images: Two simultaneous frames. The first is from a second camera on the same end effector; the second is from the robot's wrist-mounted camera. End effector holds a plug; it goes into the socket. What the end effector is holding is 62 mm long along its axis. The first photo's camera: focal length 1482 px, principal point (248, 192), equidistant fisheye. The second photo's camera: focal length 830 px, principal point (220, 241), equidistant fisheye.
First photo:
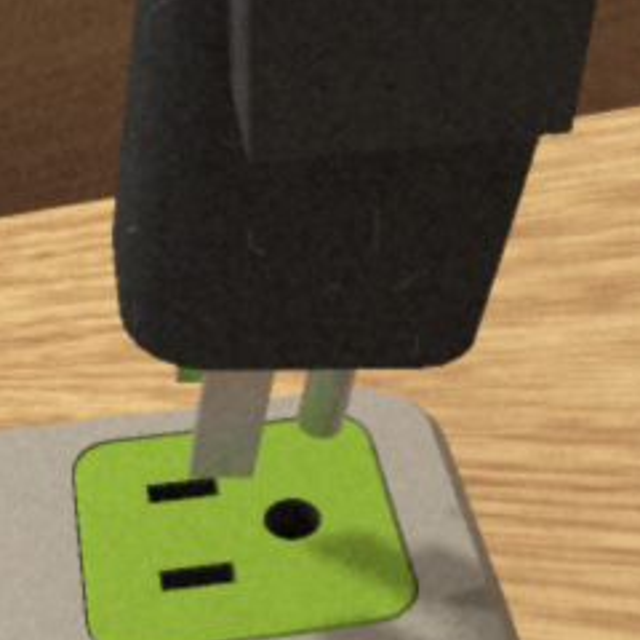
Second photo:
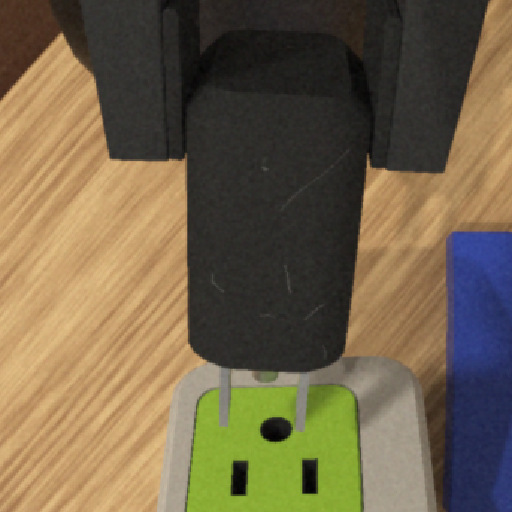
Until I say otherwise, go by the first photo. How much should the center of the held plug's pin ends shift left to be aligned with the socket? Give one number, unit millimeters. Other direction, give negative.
+2.9

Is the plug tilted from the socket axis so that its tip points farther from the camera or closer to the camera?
Farther

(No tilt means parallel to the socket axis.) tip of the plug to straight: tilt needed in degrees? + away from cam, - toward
-5°

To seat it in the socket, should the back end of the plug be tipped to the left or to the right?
left

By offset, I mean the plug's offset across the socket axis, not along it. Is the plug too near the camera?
No

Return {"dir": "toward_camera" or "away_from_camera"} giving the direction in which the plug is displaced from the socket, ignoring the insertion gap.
{"dir": "away_from_camera"}
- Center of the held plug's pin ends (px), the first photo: (262, 425)
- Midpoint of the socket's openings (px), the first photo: (237, 526)
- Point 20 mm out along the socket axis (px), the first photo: (231, 384)
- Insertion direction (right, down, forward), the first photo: [0.03, 0.83, 0.56]
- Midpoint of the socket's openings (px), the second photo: (275, 454)
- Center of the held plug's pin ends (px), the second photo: (263, 397)
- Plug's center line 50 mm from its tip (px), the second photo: (277, 135)
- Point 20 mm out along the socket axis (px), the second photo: (268, 385)
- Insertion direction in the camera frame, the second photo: [0.11, 0.77, 0.63]
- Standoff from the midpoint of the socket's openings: 12.9 mm
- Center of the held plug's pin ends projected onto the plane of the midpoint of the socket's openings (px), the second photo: (268, 441)
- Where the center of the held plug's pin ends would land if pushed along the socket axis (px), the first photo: (264, 513)
